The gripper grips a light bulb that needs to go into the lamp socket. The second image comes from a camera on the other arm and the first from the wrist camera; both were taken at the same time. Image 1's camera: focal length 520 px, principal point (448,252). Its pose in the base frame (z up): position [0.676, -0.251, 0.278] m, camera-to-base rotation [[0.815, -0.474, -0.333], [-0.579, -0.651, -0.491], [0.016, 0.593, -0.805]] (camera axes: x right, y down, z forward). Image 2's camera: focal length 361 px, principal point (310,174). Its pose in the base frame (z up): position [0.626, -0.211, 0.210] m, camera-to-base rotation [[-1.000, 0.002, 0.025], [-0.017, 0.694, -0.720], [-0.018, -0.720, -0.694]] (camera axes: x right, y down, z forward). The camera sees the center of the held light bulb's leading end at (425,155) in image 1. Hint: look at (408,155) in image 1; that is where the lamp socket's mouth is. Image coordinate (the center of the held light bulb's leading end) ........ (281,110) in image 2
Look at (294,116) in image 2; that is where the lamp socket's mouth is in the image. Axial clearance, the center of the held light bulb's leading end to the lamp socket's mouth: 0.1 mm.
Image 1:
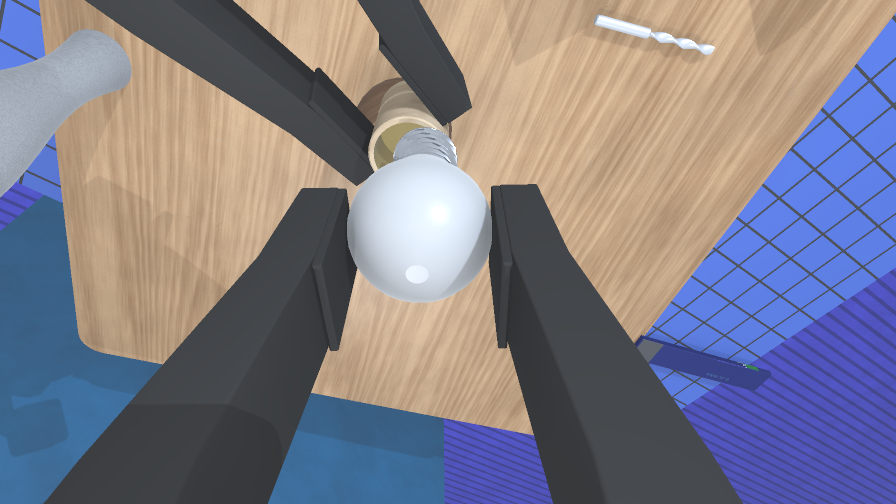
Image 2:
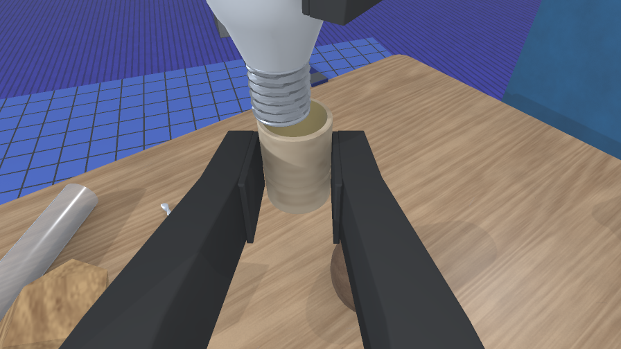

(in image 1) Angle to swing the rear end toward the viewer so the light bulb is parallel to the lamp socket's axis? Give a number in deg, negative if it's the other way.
0
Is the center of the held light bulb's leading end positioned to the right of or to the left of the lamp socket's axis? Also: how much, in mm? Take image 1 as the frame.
Right, 4.5 mm
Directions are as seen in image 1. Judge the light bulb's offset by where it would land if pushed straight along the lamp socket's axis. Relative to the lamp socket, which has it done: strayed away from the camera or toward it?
toward
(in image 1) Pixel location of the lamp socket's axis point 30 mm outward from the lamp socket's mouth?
(400,215)
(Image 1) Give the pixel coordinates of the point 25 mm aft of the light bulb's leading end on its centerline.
(422,203)
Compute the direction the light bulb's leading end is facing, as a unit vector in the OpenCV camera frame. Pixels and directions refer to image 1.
[0.00, -0.58, 0.81]
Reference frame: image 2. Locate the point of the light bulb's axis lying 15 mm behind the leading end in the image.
(277,62)
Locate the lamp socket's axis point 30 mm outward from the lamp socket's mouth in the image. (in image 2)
(288,6)
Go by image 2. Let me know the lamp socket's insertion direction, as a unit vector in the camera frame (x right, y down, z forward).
[0.01, 0.71, 0.71]
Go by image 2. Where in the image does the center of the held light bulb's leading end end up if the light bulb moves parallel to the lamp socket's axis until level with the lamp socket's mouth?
(281,111)
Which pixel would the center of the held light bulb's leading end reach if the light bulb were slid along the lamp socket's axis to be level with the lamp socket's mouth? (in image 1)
(425,155)
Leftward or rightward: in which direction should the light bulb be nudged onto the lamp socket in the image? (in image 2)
Rightward
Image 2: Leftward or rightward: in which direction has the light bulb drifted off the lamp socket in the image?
Leftward
